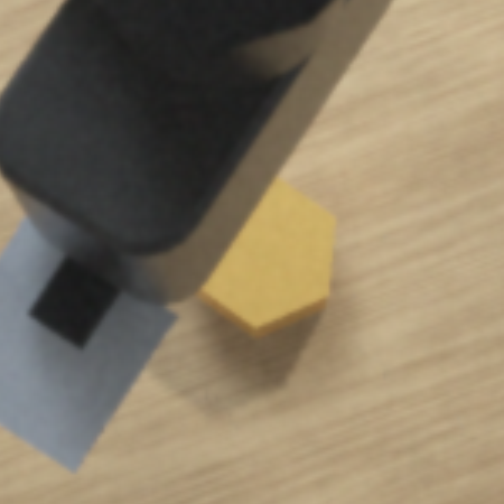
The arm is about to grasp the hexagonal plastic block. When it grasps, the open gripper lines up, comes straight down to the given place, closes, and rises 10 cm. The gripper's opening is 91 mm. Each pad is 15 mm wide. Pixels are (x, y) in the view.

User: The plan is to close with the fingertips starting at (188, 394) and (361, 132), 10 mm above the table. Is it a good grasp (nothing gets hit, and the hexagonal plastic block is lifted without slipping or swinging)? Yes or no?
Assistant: Yes
